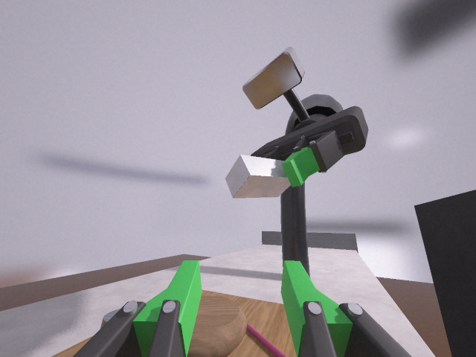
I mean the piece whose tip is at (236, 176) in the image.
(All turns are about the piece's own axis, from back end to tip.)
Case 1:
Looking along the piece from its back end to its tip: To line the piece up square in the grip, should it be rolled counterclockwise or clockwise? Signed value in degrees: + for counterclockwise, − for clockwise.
28
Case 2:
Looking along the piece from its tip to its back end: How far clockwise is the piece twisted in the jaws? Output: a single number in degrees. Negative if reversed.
-28
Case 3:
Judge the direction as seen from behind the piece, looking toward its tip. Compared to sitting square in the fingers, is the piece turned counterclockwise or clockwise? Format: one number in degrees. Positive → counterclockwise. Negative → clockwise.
-28
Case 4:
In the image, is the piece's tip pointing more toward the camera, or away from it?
Toward
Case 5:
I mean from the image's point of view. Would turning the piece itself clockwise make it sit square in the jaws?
Yes
